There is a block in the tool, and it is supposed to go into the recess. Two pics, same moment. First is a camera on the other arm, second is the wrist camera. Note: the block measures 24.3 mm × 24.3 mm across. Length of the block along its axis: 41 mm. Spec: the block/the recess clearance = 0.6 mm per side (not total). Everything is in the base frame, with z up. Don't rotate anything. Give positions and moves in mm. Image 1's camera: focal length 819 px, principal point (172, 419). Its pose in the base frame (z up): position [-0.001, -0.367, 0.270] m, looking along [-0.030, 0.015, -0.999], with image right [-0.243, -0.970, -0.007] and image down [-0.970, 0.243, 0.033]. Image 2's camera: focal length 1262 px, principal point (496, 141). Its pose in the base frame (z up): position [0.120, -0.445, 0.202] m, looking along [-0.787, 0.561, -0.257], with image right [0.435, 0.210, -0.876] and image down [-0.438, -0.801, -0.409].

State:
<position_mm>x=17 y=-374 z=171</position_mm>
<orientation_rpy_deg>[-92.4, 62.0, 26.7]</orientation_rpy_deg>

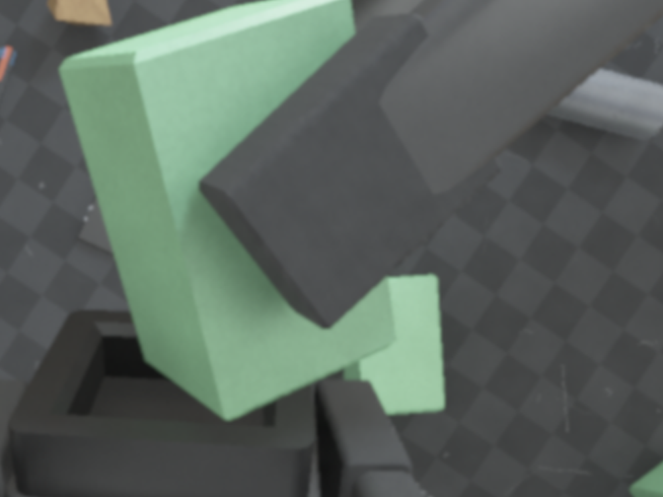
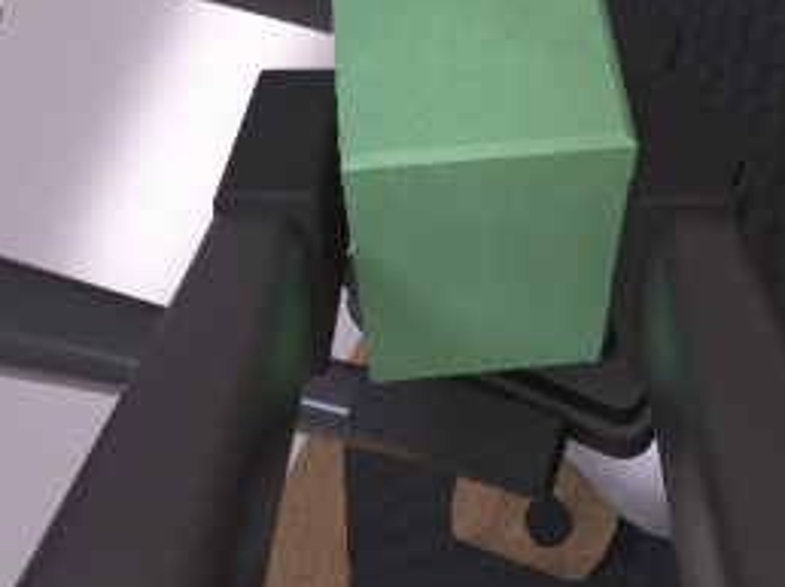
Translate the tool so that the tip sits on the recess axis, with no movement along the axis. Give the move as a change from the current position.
x=5 y=11 z=-4
